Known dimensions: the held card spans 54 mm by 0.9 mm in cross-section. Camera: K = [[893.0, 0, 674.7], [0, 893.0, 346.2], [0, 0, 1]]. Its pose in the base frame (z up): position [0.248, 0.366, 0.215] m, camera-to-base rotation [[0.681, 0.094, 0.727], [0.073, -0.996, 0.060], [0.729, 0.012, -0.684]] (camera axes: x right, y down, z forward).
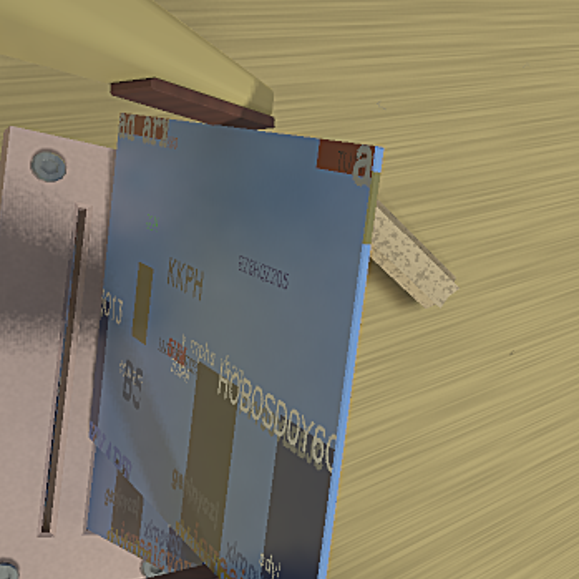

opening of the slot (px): [65, 368]
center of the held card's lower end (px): [106, 278]
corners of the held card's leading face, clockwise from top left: [119, 121], [125, 122], [95, 428], [89, 428]
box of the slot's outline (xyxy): [42, 213, 87, 526]
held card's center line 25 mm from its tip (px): [153, 306]
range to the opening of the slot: 18.0 cm
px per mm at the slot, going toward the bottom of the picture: 6.0
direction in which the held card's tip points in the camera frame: [-0.70, -0.21, 0.68]
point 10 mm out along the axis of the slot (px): [81, 370]

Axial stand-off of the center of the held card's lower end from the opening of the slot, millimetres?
Unclear from nearly end-on: roughly 2 to 21 mm. A side view would help.
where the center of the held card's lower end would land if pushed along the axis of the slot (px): [95, 280]
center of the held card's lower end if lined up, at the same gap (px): [76, 369]
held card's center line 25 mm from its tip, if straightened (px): [157, 271]

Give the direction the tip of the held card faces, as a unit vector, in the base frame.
[-0.01, 0.20, -0.98]

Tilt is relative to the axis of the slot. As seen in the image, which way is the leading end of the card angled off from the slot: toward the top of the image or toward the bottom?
top

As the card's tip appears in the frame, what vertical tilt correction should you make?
Tip tilted down

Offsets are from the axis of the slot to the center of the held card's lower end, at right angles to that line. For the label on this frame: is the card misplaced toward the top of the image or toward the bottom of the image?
Top

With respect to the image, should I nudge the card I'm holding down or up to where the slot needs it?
down

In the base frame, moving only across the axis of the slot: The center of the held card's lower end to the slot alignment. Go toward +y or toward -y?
-y

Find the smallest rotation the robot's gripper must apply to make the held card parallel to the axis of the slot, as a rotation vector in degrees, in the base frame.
[-12, 0, 0]

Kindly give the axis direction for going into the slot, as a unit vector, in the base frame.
[0.00, 0.00, -1.00]

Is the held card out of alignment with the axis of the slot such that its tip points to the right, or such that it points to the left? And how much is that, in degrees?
1° right

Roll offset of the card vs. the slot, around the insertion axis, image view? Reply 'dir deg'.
ccw 4

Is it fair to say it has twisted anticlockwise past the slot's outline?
Yes
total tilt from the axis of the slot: 12°
